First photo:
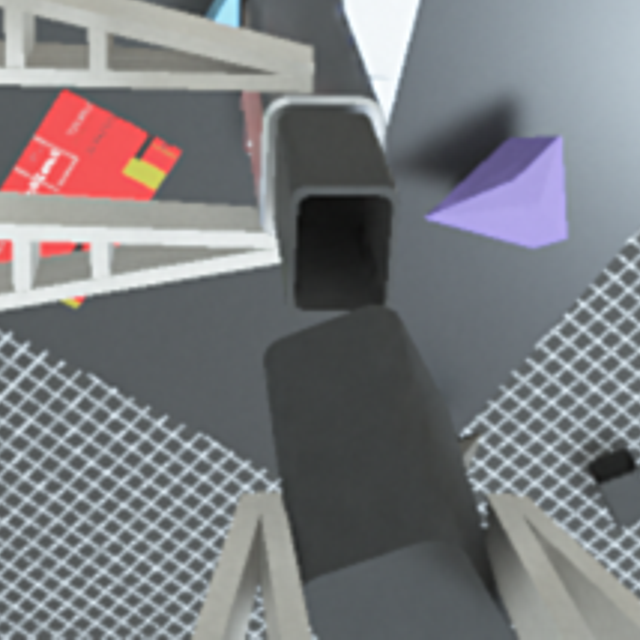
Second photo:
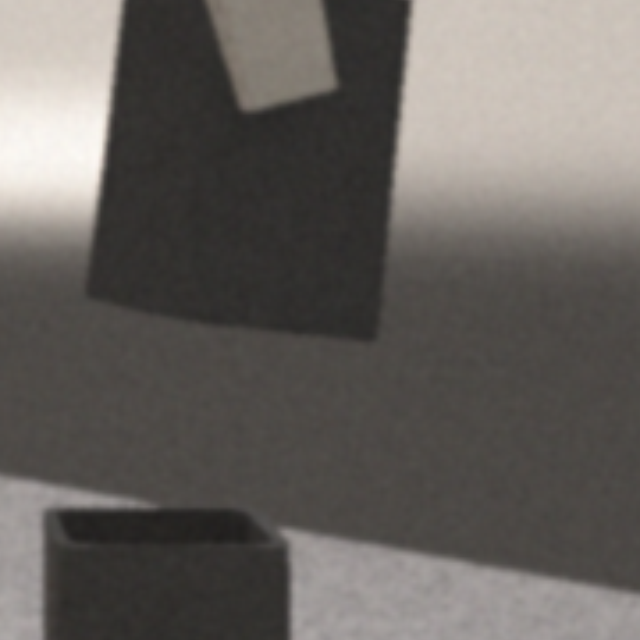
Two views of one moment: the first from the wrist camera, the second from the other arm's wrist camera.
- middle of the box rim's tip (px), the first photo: (342, 254)
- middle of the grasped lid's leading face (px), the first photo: (357, 385)
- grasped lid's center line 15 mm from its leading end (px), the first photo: (384, 510)
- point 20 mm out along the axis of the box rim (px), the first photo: (370, 367)
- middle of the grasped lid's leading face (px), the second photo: (229, 319)
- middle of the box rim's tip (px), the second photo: (160, 525)
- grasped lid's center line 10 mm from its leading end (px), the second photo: (243, 191)
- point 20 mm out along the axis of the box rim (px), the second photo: (157, 263)
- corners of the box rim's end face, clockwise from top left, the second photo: (39, 506), (254, 506), (296, 547), (56, 547)
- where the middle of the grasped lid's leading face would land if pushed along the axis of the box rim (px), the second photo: (232, 527)
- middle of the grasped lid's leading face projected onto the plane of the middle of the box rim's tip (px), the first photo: (336, 294)

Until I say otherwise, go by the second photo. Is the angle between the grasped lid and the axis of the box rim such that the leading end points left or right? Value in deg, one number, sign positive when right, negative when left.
-8

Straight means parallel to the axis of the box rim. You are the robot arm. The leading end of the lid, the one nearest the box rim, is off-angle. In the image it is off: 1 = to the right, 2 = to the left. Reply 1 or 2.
2

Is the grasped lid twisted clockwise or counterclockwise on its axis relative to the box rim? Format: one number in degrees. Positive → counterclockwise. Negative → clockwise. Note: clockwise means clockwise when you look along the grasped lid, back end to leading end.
26

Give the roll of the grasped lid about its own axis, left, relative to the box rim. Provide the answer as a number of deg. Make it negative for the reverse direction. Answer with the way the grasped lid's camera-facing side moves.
-26

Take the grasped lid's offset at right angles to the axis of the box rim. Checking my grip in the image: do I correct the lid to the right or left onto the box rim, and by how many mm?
Left, 5.4 mm

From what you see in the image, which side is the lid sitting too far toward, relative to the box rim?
The right

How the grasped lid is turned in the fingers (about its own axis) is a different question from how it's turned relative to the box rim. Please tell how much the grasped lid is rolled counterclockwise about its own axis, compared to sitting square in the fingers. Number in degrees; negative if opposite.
26

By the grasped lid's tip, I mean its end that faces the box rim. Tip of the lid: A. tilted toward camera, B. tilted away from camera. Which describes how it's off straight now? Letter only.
A
